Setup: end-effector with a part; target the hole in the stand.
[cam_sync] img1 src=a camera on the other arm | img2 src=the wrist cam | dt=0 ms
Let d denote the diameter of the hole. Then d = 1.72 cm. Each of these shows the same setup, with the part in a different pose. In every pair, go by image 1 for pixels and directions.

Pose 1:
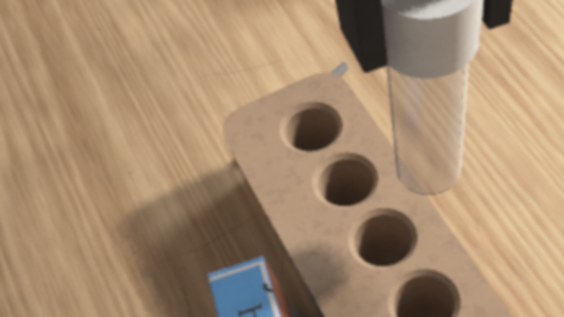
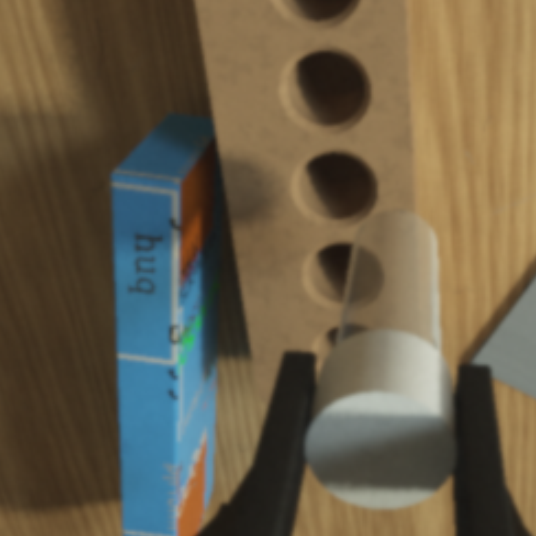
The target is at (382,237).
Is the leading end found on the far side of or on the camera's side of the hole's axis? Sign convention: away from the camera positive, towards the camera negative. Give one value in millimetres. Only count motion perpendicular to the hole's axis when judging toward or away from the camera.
5.3

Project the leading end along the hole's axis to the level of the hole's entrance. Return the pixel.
(429,218)

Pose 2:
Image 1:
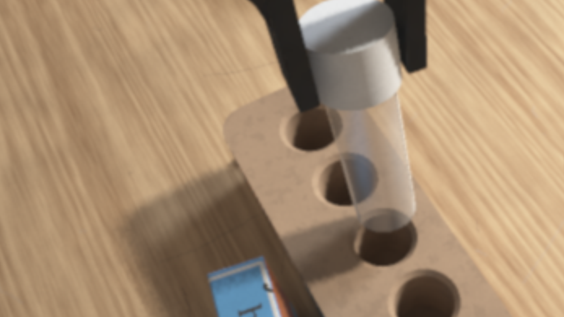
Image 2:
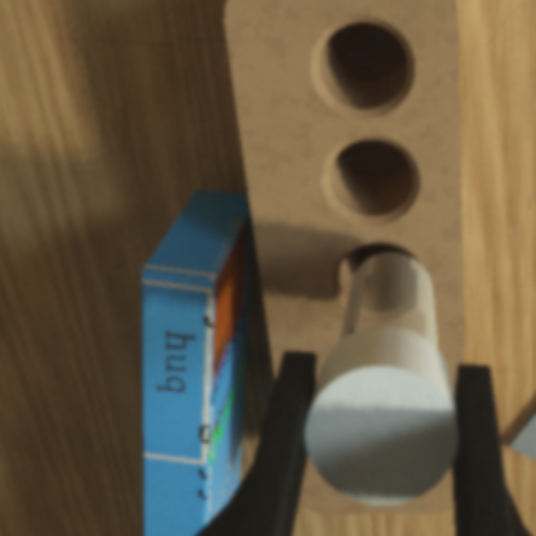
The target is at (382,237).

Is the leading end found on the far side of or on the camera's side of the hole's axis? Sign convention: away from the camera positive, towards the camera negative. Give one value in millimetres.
3.8

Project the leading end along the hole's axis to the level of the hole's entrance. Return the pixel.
(388,225)
